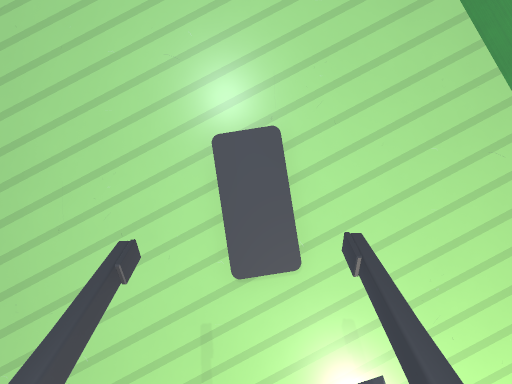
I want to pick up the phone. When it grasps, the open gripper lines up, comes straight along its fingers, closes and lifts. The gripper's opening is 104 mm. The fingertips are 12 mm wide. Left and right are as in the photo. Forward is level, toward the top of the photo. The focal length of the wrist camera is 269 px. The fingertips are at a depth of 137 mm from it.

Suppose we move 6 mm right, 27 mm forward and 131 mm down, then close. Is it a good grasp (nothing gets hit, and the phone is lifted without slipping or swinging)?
Yes.

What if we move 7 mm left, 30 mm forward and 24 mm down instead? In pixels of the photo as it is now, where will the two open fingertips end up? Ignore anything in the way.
[145, 190] and [317, 184]

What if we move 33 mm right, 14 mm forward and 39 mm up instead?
[180, 228] and [467, 218]

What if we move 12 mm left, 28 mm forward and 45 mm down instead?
[151, 195] and [304, 190]

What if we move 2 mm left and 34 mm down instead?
[160, 238] and [323, 233]

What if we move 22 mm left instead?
[95, 248] and [299, 241]

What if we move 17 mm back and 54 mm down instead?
[172, 258] and [319, 253]

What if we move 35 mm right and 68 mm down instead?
[224, 232] and [361, 227]

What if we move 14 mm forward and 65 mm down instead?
[177, 213] and [315, 209]
